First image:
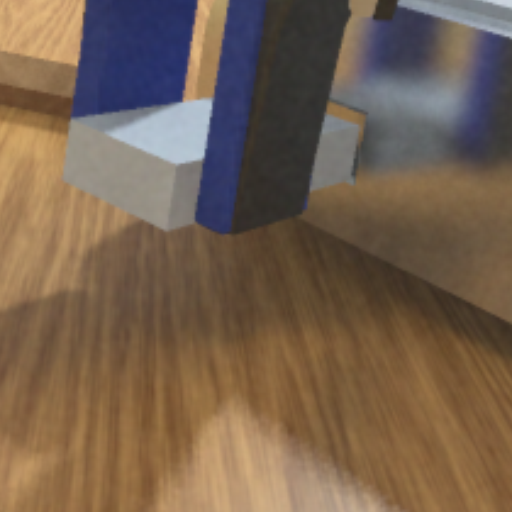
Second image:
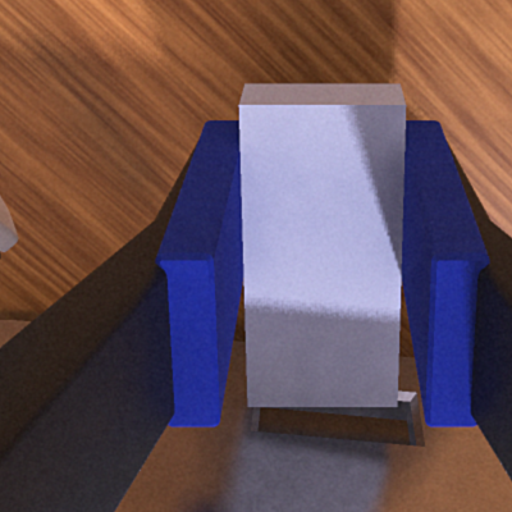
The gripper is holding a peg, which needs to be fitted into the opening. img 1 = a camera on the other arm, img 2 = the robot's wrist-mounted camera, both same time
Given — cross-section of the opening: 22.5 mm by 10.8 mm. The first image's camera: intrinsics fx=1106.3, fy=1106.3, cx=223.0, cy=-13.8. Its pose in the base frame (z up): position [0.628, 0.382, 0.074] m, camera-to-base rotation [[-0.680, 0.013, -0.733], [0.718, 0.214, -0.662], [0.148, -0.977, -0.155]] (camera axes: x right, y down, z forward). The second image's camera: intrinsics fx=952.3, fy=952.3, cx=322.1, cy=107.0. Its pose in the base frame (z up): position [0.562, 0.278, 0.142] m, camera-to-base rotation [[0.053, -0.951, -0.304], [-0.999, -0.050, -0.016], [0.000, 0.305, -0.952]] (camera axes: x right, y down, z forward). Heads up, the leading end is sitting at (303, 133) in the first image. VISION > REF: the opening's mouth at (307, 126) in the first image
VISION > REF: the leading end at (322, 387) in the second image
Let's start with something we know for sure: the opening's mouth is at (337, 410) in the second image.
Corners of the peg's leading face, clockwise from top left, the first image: (260, 90), (359, 125), (350, 179), (251, 141)
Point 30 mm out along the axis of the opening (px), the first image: (177, 144)
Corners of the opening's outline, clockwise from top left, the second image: (262, 382), (410, 395), (417, 441), (258, 427)
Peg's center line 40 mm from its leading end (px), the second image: (322, 126)
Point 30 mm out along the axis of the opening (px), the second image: (362, 223)
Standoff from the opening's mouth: 3.7 mm
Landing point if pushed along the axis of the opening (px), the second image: (319, 408)
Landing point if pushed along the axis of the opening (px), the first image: (318, 131)
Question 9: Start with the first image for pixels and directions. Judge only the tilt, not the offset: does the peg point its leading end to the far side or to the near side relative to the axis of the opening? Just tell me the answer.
Far side
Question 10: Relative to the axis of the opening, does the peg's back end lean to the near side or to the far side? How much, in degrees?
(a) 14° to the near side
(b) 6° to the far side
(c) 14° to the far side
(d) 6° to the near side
d
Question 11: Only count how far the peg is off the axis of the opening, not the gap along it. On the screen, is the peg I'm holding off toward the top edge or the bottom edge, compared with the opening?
bottom
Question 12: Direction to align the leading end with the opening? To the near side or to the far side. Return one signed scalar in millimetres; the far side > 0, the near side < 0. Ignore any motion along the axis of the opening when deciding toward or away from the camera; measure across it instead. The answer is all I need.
2.4
